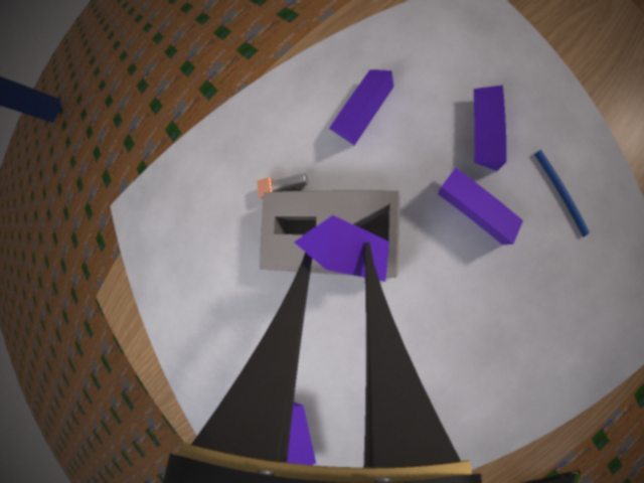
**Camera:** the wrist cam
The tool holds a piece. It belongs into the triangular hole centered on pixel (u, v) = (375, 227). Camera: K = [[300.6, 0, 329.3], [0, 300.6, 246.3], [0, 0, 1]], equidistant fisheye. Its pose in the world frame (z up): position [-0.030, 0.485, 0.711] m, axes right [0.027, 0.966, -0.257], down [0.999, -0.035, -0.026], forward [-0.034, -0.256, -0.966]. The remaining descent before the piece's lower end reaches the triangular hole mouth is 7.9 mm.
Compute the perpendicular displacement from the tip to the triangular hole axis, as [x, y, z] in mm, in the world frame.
[-23.7, -1.5, 0.0]
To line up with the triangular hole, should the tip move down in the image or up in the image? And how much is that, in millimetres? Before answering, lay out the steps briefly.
Tip at [377, 261], triangular hole at [375, 227]
Gap along the axis ≈ 7.9 mm
Pushed straight in, it lands at [378, 261]
Its miss has a component of 33.9 px down in the image
Scale that way ≈ 1.43 px/mm
Offset = 33.9 / 1.43 = 23.7 mm
So: 23.7 mm up
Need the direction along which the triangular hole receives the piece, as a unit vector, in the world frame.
[0.00, 0.00, -1.00]
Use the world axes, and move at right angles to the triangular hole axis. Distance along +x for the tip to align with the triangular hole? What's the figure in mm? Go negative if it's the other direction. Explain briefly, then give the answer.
Move right ≈ -2.2 mm, along [0.03, 1.00, 0.00]
Move down in the image ≈ -23.7 mm, along [1.00, -0.03, 0.00]
x: -2.2 × 0.03 + -23.7 × 1.0 = -23.8 mm
So: -23.8
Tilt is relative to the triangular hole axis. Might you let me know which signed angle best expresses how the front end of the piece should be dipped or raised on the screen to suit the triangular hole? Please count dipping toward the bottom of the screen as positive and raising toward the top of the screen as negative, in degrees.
-9°
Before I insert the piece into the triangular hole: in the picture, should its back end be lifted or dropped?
Dropped
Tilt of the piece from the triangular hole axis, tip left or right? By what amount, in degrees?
20° right
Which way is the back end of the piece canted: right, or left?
It's canted left.
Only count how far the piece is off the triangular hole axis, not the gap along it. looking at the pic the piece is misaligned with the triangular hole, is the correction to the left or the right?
to the left
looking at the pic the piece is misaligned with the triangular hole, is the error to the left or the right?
to the right
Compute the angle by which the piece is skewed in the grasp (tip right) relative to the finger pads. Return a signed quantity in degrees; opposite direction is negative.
34
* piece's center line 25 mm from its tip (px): [359, 255]
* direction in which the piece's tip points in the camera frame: [0.57, 0.18, 0.80]
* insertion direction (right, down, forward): [0.26, 0.03, 0.97]
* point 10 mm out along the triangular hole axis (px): [373, 225]
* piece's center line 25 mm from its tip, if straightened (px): [372, 262]
